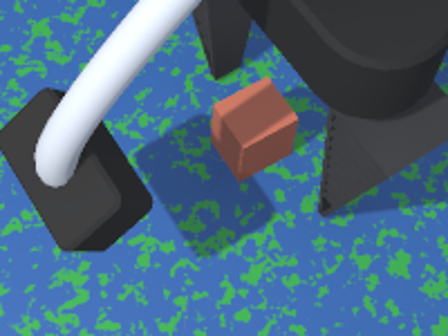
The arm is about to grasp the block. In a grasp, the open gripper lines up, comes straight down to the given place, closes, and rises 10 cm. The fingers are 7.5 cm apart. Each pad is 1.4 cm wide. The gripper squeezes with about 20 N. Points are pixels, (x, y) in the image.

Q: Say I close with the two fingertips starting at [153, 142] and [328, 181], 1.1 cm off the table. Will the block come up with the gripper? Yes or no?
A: No
